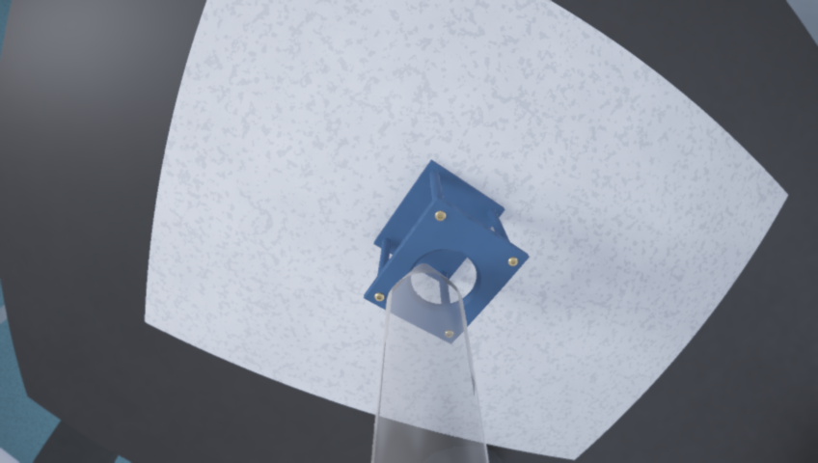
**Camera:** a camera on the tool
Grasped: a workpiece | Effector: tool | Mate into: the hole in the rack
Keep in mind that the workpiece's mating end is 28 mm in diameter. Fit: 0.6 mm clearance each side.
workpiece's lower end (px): (423, 270)
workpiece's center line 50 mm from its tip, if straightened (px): (426, 350)
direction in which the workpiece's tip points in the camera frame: [0.01, -0.43, 0.90]
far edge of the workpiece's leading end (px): (424, 277)
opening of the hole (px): (444, 281)
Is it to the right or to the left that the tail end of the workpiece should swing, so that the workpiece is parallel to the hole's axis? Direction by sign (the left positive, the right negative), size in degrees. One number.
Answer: 0
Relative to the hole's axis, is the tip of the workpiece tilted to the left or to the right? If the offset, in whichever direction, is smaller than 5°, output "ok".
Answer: ok
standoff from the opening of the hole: 4.4 mm
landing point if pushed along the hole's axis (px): (423, 265)
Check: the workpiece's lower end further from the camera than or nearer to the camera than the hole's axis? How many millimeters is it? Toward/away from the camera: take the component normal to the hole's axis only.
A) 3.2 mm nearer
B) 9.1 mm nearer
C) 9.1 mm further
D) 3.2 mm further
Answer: B
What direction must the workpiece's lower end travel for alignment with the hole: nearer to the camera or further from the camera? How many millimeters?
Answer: further, 9.1 mm
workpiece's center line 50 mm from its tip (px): (426, 350)
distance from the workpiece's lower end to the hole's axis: 12.5 mm
